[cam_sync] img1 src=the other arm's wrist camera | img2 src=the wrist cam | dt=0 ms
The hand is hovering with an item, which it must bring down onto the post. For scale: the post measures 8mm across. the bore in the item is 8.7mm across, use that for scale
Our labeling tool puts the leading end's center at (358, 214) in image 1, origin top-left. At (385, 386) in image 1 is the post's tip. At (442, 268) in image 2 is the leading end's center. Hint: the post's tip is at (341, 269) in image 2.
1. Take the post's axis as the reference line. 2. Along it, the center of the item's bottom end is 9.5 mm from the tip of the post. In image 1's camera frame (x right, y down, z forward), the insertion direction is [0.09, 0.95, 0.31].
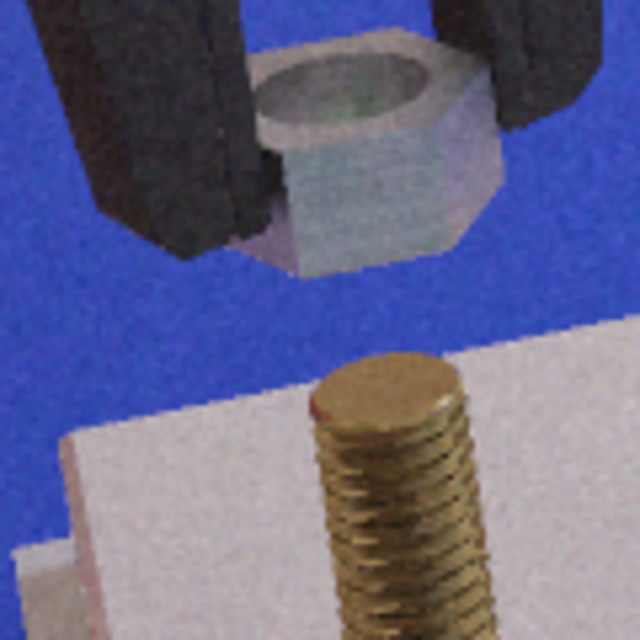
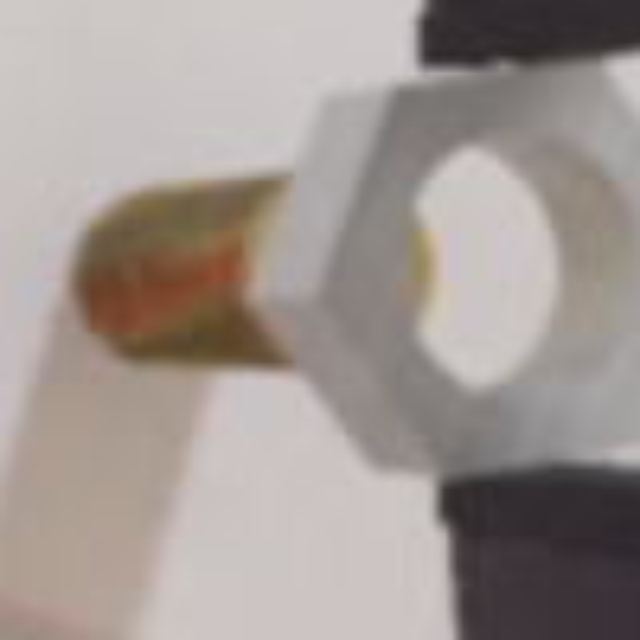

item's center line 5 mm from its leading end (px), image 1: (345, 121)
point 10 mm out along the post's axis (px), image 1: (359, 204)
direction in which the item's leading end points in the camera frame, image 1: [0.08, 0.94, 0.32]
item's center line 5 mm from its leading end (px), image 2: (502, 266)
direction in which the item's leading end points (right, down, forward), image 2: [-0.33, 0.09, 0.94]
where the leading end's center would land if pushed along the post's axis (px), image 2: (340, 272)
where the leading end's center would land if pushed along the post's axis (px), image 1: (382, 386)
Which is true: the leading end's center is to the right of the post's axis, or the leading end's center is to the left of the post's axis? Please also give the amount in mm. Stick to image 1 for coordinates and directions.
left, 0.1 mm
